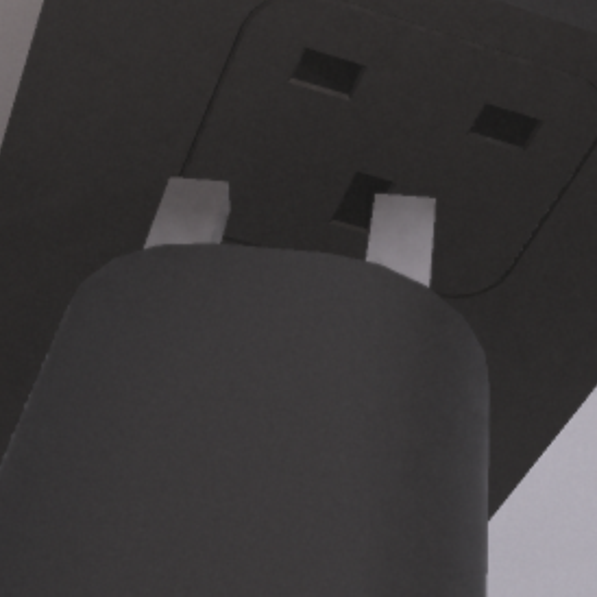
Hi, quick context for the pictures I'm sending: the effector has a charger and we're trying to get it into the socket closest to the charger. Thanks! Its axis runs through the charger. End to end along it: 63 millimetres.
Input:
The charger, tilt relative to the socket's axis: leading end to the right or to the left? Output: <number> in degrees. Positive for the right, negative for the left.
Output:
7

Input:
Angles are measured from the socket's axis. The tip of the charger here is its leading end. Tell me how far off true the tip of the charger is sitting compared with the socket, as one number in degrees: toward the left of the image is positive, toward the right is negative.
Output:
-7°

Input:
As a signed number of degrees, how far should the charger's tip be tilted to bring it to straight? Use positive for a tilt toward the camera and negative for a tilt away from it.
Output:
+3°

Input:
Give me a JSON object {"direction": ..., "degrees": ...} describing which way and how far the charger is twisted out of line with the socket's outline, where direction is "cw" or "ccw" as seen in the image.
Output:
{"direction": "ccw", "degrees": 21}

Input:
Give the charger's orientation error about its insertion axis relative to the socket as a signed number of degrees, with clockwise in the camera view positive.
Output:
-21°

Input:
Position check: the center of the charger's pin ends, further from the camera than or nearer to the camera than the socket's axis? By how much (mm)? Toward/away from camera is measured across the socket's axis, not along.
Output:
4 mm further

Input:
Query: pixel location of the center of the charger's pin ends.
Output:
(303, 264)

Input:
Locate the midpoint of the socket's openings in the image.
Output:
(386, 160)

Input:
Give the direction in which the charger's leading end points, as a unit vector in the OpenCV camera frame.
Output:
[0.12, -0.52, 0.84]

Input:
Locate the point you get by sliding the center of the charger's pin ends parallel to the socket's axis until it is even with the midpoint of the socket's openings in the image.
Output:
(306, 185)

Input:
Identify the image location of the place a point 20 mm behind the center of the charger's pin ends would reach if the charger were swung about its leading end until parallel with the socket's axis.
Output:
(298, 418)
